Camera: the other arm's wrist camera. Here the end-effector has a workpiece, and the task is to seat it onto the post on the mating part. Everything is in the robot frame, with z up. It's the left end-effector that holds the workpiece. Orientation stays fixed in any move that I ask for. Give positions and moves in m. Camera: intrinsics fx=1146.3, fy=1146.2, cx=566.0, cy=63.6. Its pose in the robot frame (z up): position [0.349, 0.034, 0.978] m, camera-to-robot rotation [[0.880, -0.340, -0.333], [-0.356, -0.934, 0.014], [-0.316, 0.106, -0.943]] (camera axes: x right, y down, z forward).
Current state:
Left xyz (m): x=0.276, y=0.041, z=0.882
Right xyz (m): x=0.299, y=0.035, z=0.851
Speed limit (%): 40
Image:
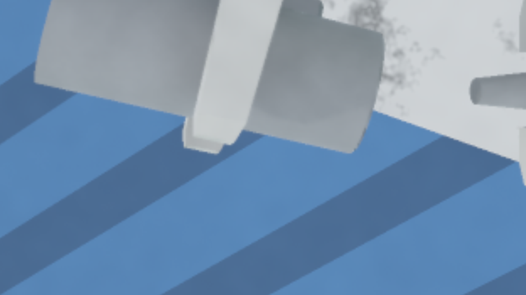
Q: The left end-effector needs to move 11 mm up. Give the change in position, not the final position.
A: x=0.000, y=0.000, z=0.011

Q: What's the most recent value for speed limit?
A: 40%

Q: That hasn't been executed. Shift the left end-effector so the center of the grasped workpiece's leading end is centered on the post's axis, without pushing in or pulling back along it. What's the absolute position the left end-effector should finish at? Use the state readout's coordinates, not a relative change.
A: x=0.278, y=0.041, z=0.884
